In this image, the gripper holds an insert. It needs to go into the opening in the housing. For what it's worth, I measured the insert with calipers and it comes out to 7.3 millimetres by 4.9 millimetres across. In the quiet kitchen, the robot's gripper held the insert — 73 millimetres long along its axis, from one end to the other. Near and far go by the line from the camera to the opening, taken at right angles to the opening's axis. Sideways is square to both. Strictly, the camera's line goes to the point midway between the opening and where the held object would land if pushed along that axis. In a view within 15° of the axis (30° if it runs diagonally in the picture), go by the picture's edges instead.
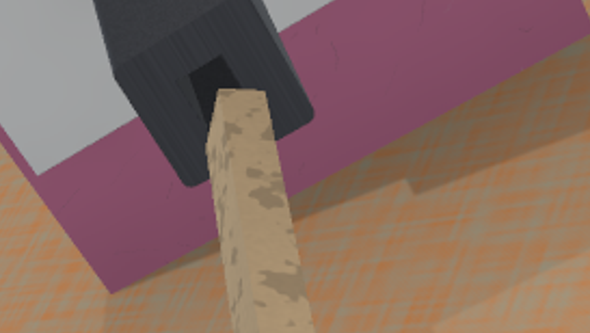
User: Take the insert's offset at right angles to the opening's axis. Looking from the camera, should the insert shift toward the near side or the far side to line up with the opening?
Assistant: Far side
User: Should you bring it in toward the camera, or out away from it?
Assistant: Out away from it
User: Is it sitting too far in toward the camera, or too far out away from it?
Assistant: Too far in toward the camera
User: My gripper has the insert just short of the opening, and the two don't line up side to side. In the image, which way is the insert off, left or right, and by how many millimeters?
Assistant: Right, 1.0 mm
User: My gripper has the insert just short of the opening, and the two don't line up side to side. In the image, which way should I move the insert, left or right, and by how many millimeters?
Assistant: Left, 1.0 mm
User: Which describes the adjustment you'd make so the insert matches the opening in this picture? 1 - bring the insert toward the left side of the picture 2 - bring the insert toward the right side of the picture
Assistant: 1
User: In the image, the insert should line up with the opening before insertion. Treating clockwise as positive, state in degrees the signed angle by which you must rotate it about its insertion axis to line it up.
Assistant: -37°
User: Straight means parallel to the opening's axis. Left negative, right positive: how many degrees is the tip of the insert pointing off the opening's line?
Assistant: 6°
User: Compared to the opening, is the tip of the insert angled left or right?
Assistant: Right.
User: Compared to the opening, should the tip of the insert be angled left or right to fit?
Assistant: Left.
